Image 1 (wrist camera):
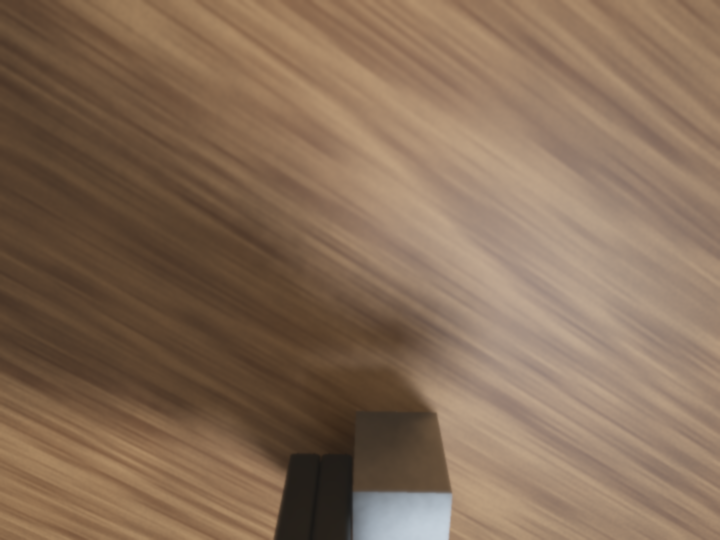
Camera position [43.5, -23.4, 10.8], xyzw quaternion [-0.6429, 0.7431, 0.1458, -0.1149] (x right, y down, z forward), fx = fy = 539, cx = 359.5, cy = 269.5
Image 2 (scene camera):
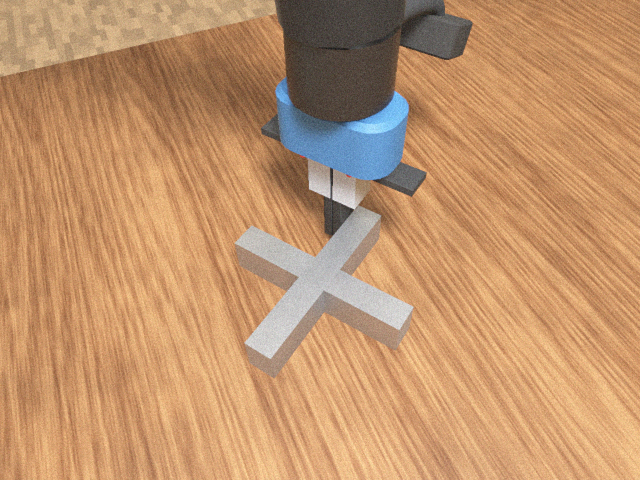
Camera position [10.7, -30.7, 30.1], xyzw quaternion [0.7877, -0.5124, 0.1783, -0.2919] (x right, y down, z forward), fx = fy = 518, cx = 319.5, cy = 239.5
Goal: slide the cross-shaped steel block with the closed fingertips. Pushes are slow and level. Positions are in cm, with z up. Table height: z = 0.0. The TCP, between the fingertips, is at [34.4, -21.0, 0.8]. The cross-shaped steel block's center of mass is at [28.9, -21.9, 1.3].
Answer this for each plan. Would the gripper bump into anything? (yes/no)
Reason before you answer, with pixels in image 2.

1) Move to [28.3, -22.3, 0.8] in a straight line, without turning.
Path of the gripper's tip: [338, 229] to [321, 297]
Height above the table: 0.8 cm to 0.8 cm
After 0.3 cm, a finger hits the cross-shaped steel block at [352, 212].
Answer: yes
